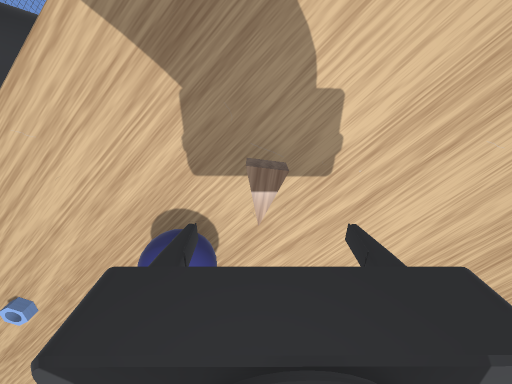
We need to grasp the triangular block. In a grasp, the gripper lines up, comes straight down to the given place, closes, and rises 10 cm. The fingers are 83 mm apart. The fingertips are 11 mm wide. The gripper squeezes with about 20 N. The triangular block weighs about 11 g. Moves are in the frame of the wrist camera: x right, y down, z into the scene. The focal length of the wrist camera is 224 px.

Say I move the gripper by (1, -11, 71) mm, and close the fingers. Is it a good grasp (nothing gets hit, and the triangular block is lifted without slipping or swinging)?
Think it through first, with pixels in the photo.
Open fingertips: (220, 204) and (315, 205)
Their height above the table: 6 mm
Way in: clear.
The fingers overlap it by 15 mm from their tips.
Width at the pads: 10 mm
Once gripped, the pads press on it about 20° from head-on.
Weight: about 11 g
Center of mass: (263, 184), 22 mm horizontally from the middle of where it's gripped
The pads can hold that.
Answer: Yes.
